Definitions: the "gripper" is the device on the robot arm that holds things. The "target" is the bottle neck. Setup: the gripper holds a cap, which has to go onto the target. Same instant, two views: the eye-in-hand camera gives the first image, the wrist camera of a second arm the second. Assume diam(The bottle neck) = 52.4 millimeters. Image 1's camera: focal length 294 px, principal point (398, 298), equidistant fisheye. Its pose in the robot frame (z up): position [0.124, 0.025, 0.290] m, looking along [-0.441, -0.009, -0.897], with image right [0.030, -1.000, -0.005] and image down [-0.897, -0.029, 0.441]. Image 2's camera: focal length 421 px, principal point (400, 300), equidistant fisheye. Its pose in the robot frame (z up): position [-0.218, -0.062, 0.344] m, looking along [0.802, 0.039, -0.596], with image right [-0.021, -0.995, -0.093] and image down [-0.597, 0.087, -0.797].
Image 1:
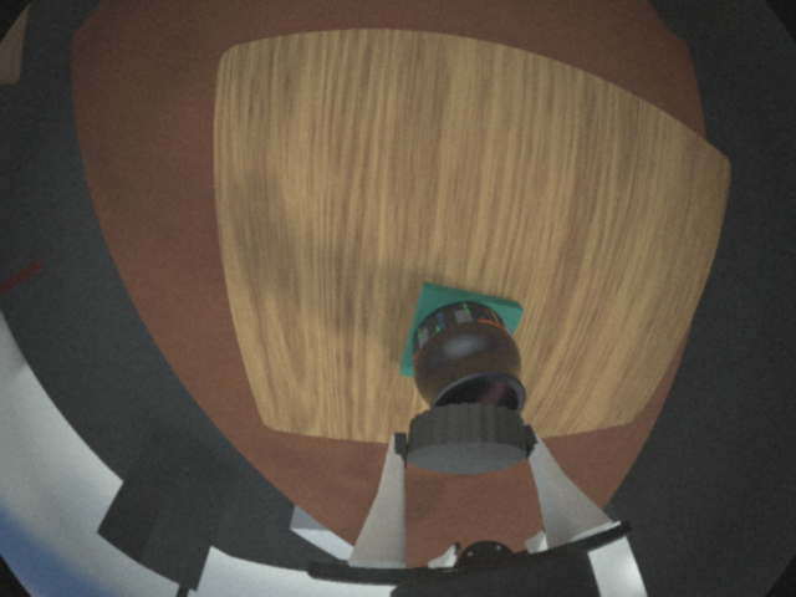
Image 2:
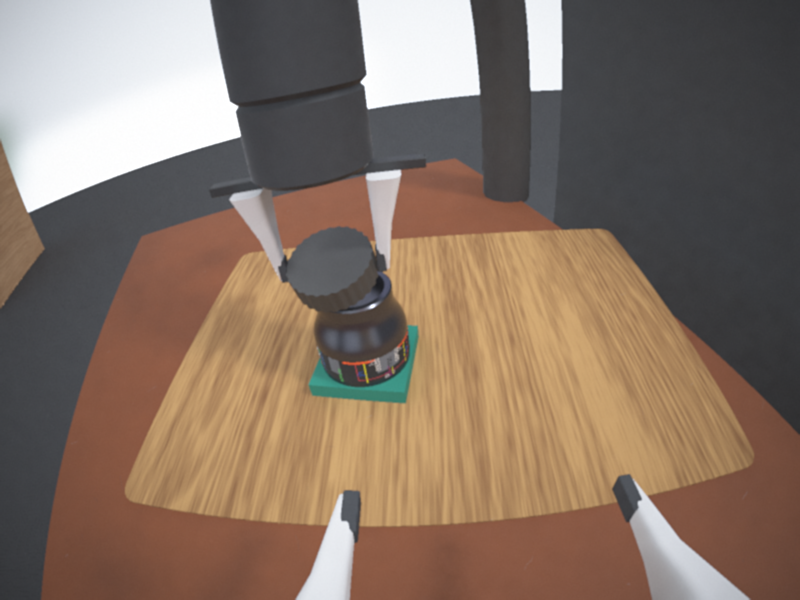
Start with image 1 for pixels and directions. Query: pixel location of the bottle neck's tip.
(479, 411)
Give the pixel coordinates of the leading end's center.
(466, 428)
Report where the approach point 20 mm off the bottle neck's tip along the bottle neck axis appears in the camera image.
(487, 440)
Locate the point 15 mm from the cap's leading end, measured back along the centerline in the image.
(466, 456)
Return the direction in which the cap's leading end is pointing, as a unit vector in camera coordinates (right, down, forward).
[0.12, -0.68, 0.72]
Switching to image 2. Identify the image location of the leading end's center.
(336, 276)
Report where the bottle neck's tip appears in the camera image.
(352, 287)
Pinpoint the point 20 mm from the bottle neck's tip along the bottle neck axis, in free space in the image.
(347, 262)
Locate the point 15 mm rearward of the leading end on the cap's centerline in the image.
(329, 261)
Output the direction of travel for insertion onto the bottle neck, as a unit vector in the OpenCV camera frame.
[0.09, 0.80, 0.60]
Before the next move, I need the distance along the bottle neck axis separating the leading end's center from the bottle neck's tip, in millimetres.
11 mm
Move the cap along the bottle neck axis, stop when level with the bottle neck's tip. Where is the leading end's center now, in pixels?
(339, 289)
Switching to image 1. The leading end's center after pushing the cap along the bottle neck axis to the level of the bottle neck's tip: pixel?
(463, 412)
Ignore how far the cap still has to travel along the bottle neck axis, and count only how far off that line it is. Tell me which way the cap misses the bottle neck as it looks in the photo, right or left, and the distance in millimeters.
Left, 9 millimeters
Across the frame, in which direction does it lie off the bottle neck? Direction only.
left
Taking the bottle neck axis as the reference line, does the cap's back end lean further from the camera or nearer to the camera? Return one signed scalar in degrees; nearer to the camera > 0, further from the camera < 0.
-14
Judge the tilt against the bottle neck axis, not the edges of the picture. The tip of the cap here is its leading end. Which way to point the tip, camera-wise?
Away from the camera.
